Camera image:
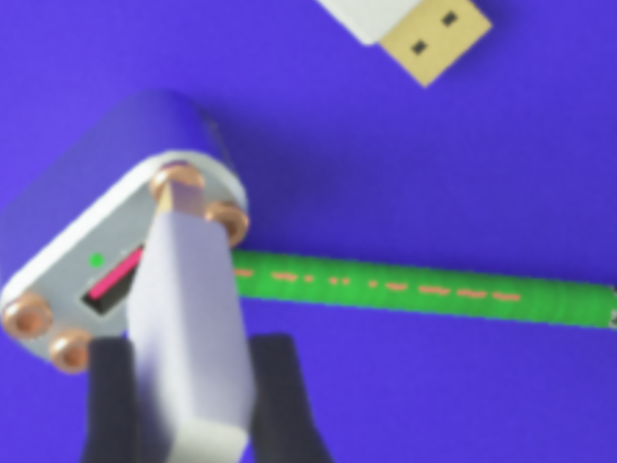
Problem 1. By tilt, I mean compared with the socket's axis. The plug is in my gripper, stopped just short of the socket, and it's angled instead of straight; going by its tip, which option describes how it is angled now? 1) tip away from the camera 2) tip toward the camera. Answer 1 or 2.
1

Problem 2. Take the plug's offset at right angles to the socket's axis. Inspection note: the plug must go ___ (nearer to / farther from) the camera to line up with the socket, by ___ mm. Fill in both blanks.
Farther from, 12.5 mm

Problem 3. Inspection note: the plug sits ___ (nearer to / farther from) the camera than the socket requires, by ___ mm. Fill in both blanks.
Nearer to, 12.5 mm

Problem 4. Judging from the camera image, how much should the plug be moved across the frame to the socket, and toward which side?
8.3 mm toward the left

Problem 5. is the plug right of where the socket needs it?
yes

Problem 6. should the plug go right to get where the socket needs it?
no

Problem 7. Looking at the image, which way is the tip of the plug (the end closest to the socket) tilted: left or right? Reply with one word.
right

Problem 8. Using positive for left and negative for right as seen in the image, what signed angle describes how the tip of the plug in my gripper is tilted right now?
-6°

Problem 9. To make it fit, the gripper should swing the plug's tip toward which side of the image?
Left

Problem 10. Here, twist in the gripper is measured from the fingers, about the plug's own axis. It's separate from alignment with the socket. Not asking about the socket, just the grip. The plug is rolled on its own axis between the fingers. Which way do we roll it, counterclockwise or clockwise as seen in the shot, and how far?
Counterclockwise, 17°

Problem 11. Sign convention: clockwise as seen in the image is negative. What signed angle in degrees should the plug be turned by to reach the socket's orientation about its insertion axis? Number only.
-30

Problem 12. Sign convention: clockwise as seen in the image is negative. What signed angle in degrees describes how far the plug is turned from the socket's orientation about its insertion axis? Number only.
30
